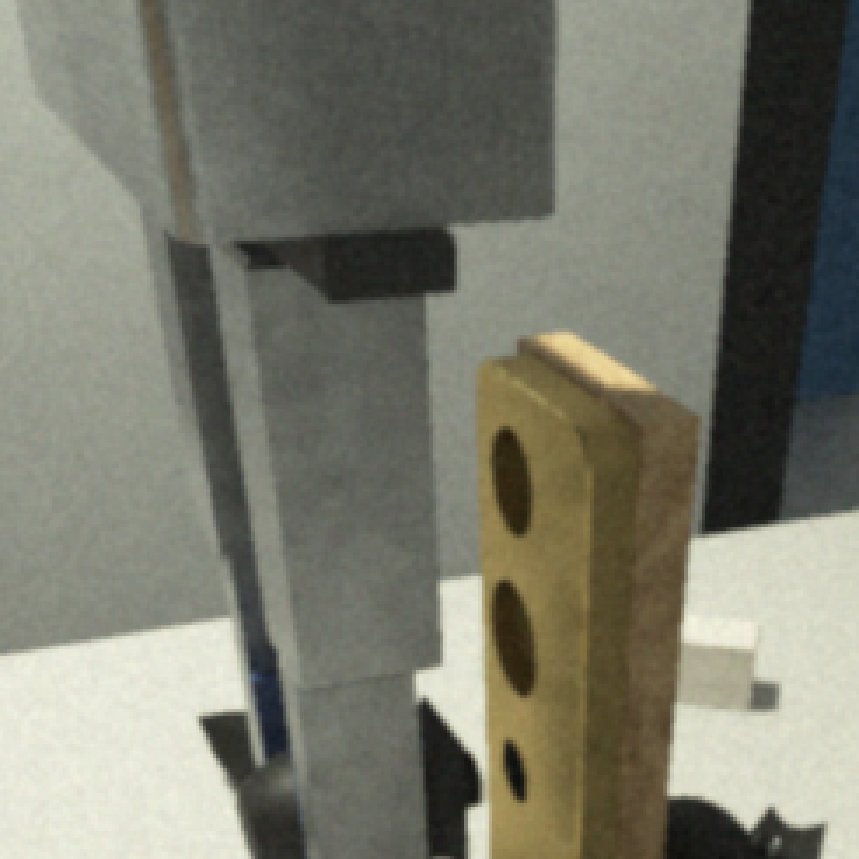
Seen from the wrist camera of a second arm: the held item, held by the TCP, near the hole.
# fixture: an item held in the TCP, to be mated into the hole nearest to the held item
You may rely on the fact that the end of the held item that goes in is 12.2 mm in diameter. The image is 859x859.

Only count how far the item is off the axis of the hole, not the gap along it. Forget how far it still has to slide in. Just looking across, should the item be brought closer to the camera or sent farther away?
farther away
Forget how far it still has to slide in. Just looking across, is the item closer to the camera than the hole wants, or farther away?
closer
